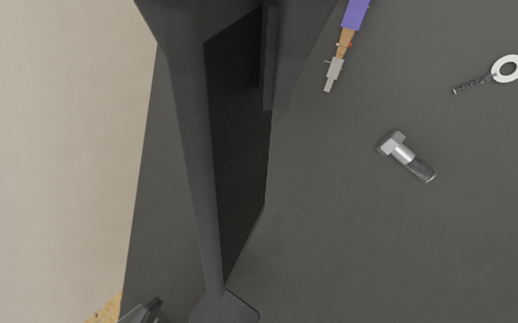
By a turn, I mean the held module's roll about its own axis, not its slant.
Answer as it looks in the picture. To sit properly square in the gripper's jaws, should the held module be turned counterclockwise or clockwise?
counterclockwise

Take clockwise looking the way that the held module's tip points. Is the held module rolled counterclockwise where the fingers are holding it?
no
